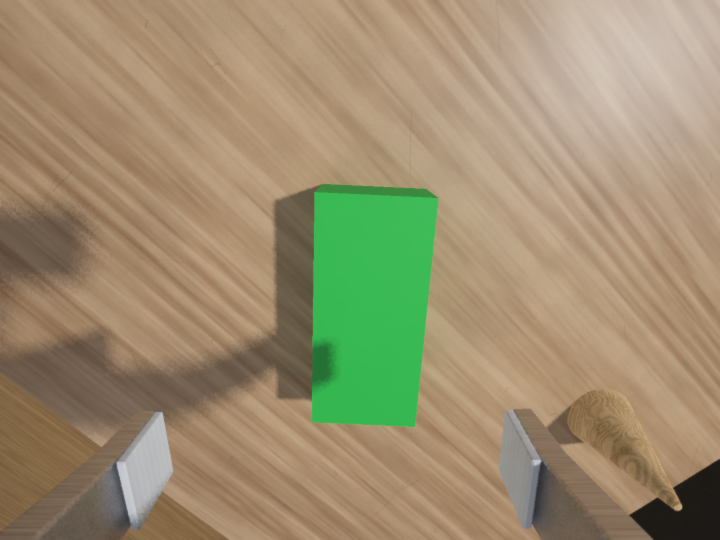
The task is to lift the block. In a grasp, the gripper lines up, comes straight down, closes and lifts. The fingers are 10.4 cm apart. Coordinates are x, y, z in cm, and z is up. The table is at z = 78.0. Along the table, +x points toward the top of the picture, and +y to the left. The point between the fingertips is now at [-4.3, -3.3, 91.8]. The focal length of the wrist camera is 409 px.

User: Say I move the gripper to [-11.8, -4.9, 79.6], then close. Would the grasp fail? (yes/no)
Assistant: no
